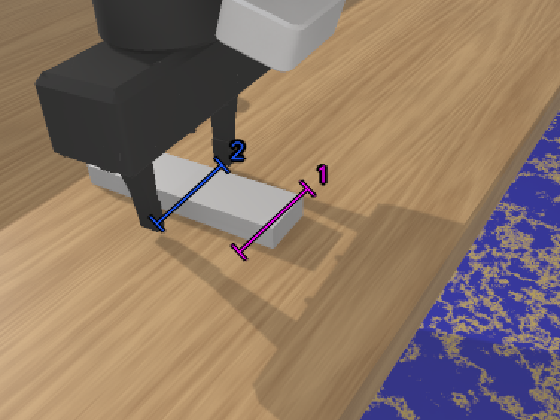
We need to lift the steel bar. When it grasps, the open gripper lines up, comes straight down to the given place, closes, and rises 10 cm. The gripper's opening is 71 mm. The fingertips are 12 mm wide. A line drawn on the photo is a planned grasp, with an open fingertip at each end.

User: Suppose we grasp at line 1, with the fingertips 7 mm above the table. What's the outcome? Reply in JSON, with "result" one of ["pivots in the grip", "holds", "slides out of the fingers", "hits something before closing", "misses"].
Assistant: {"result": "pivots in the grip"}
